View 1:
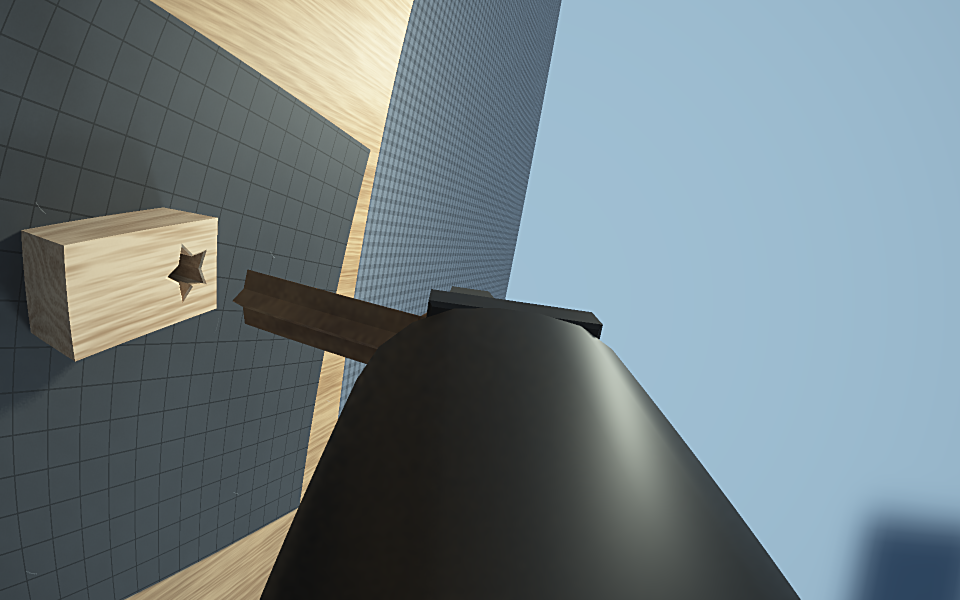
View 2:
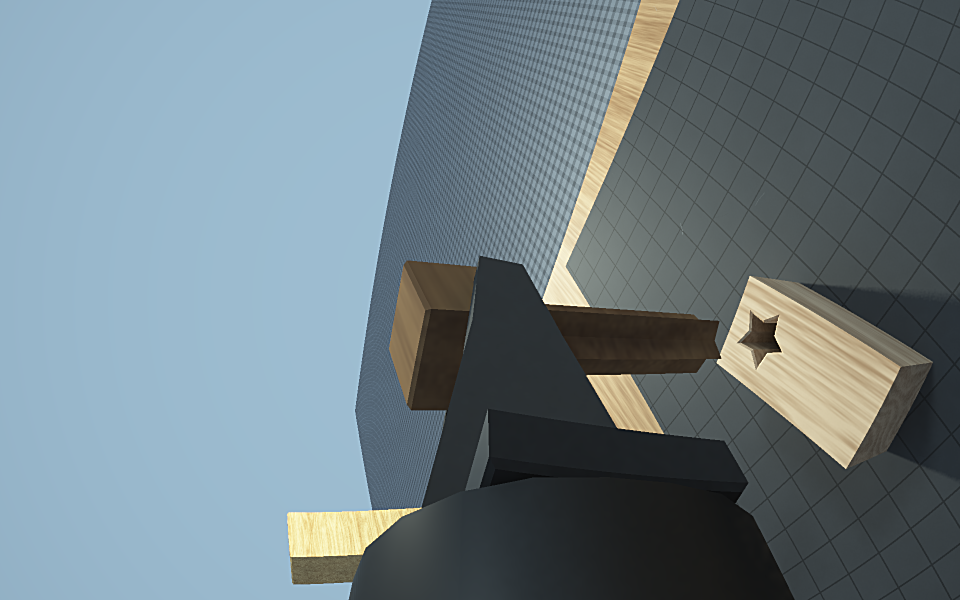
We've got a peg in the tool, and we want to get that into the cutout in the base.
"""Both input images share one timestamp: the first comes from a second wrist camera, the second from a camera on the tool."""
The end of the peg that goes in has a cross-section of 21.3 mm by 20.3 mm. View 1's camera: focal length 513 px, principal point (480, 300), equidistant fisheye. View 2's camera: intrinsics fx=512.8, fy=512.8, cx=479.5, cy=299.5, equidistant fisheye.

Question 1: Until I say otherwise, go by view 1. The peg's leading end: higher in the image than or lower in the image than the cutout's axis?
Lower

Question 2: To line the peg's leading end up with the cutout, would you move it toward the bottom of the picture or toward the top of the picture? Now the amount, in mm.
1.9 mm up

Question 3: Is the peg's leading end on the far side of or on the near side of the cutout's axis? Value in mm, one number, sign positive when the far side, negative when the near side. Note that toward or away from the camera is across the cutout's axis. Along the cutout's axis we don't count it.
-3.7

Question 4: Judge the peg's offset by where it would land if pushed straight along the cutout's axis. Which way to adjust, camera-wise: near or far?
Far.

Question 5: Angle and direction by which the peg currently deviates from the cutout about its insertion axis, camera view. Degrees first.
2° clockwise

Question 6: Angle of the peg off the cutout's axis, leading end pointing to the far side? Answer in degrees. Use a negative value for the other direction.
0

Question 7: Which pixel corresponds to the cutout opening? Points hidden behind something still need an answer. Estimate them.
(188, 271)

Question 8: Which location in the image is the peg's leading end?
(251, 295)

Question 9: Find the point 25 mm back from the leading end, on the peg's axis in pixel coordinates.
(303, 310)

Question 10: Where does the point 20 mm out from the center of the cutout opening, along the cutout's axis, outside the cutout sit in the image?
(220, 281)

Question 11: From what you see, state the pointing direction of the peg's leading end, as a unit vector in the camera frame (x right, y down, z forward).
[-0.94, -0.23, 0.24]

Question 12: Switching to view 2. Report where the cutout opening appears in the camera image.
(760, 338)

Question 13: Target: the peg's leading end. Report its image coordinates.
(702, 342)

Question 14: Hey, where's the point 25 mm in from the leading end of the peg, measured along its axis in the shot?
(651, 341)

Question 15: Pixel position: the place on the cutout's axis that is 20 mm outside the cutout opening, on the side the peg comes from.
(731, 338)

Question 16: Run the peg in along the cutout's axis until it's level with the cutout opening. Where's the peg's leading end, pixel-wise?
(767, 342)

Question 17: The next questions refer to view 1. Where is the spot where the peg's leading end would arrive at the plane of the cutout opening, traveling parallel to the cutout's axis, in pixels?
(182, 274)

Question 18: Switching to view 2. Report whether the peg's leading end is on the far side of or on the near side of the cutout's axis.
Near side
